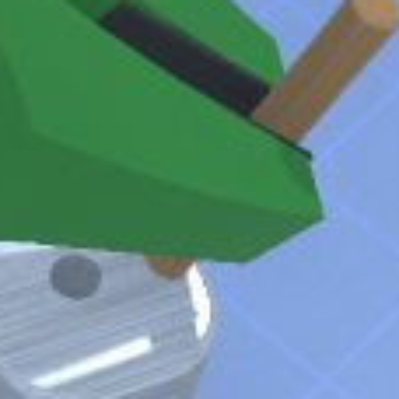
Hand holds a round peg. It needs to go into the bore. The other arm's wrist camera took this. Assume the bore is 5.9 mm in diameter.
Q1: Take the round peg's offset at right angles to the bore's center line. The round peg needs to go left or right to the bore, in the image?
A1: Left
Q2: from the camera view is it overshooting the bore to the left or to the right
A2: to the right
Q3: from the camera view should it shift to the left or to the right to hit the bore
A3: to the left
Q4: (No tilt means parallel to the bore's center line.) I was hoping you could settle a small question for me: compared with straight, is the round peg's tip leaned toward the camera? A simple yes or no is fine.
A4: Yes
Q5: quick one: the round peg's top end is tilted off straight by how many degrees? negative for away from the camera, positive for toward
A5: -7°
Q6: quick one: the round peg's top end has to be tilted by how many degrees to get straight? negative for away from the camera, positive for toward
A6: +7°
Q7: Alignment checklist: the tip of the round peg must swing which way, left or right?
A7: right
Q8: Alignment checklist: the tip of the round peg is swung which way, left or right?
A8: left
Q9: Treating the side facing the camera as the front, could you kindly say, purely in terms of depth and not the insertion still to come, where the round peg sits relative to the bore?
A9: Behind it
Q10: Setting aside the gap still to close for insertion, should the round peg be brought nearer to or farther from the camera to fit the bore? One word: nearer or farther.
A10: nearer
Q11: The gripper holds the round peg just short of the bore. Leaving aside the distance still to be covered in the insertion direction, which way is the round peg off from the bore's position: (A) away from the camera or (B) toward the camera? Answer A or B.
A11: A
